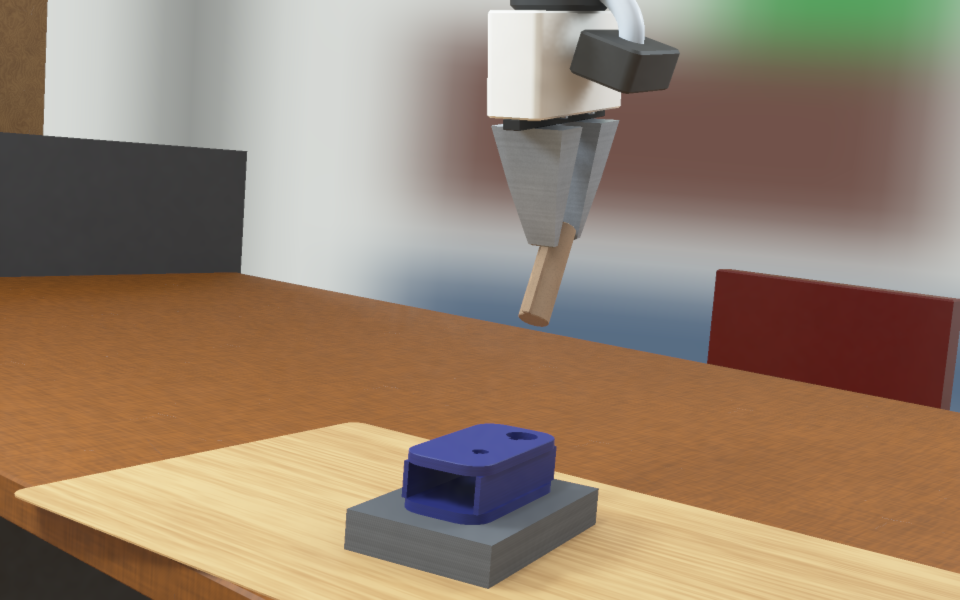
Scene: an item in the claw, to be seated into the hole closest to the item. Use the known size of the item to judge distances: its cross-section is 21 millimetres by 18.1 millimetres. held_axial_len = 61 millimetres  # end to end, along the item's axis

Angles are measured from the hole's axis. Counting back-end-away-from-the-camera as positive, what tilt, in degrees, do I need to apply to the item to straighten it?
-27 degrees
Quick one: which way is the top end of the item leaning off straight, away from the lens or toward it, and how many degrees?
Away from the lens, 27°
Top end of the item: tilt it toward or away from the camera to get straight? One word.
toward
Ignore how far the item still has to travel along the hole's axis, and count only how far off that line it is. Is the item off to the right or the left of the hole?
It's off to the right.
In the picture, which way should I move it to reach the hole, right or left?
left
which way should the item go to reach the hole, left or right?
left
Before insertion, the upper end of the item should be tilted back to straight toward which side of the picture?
Left
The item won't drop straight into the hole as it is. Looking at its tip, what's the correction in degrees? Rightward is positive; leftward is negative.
+11°
